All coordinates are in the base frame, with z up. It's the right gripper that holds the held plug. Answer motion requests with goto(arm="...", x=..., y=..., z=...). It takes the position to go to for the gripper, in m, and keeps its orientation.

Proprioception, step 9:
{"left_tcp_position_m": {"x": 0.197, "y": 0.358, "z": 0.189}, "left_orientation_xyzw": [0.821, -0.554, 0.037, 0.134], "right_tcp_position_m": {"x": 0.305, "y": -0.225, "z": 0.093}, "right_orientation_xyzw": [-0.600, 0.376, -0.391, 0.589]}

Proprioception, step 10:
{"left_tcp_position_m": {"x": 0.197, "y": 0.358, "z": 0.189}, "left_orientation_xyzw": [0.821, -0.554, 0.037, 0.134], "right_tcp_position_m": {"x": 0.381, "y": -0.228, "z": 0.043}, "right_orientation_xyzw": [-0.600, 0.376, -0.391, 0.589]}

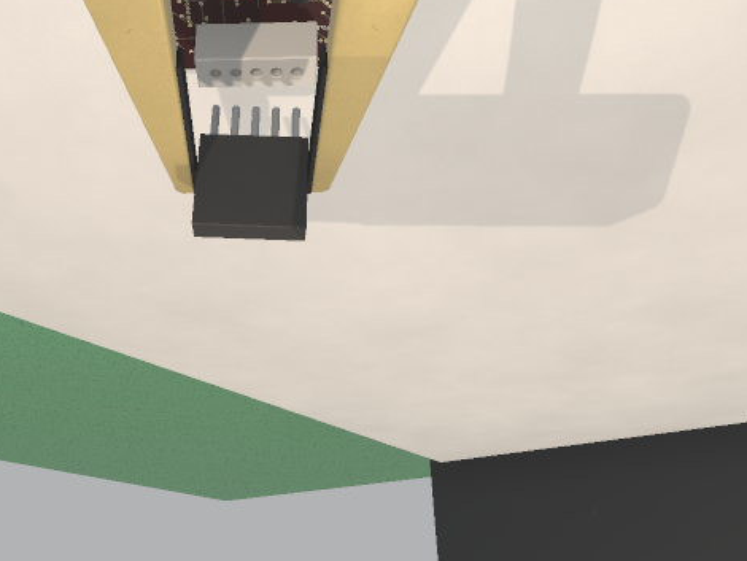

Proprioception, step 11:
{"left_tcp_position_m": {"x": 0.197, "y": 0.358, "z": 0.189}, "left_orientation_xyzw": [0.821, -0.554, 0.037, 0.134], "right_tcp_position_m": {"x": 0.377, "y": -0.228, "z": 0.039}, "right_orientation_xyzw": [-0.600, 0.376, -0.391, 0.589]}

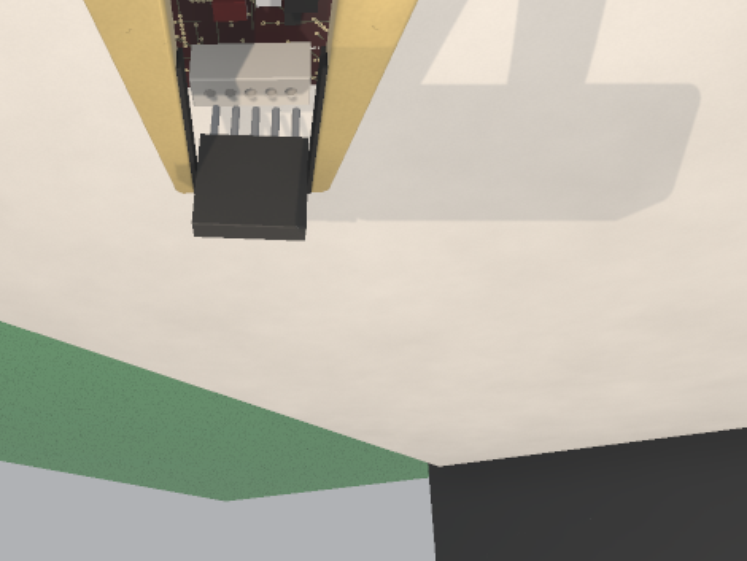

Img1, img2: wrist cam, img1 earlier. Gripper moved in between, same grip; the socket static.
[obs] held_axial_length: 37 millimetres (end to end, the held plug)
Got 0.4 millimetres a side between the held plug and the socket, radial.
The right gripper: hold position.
goto(arm="right", x=0.377, y=-0.228, z=0.039)
